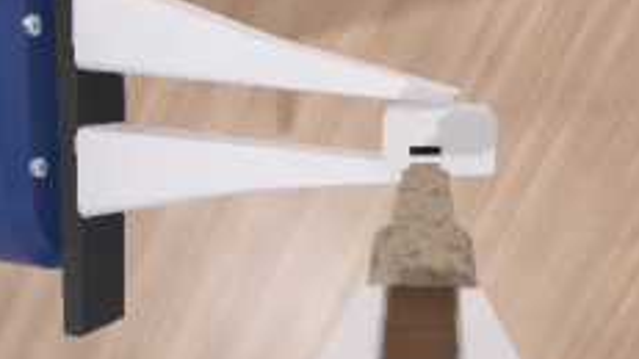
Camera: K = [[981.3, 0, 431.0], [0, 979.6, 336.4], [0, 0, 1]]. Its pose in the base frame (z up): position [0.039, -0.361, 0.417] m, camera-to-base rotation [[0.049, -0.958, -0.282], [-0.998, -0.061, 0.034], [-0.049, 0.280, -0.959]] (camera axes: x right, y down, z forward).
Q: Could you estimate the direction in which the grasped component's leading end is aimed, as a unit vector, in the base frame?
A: [0.19, 0.05, -0.98]

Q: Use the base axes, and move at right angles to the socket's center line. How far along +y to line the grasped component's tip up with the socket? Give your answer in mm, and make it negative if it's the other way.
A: 0.1

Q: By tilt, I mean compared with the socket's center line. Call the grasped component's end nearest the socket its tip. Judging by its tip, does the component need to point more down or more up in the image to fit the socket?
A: down

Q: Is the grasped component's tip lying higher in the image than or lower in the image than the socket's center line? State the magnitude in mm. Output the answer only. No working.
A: Lower, 2.4 mm

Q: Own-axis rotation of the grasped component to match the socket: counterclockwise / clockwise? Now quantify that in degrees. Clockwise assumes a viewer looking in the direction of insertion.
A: 0°

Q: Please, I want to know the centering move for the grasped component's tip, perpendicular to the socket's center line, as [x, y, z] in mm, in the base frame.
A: [2.4, 0.1, 0.0]

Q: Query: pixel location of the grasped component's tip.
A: (425, 166)

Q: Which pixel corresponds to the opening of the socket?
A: (425, 151)

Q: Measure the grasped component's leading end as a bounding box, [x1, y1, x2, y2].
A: [409, 162, 441, 171]

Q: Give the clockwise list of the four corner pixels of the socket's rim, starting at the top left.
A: (409, 145), (441, 146), (441, 156), (409, 155)

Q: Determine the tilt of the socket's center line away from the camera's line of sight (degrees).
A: 6°

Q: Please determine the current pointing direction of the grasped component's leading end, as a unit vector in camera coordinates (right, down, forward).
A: [0.00, -0.46, 0.89]

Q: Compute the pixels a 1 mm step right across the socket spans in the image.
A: 4.6

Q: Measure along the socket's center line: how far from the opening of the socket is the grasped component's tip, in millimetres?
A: Hard to tell from nearly end-on: probably 3 to 26 mm. A side view would settle it.

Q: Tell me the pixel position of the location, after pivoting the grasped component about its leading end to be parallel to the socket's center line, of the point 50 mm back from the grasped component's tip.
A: (422, 202)

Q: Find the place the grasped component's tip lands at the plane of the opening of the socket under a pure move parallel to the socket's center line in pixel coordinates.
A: (425, 162)
